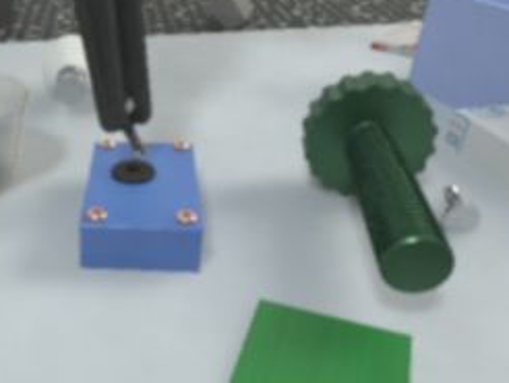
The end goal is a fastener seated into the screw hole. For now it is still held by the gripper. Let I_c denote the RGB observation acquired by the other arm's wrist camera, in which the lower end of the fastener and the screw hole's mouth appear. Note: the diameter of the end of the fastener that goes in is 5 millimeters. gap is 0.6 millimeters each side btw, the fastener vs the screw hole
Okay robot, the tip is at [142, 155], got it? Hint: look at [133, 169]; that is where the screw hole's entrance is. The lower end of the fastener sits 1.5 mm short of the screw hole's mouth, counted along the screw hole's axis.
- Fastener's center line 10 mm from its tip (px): [131, 134]
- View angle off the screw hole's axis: 63.4°
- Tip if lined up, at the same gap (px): [133, 165]
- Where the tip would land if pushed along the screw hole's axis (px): [142, 159]

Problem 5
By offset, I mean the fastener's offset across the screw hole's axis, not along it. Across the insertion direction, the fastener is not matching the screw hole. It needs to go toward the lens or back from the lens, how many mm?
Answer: Toward the lens, 9.0 mm.

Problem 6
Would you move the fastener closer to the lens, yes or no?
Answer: Yes

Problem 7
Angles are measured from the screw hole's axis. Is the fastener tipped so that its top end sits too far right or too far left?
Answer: left

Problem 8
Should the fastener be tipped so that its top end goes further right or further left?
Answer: right

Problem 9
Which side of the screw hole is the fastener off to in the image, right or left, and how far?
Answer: Right, 3.4 mm

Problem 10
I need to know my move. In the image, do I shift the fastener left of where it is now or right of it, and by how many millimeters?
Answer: Left of it, 3.4 mm
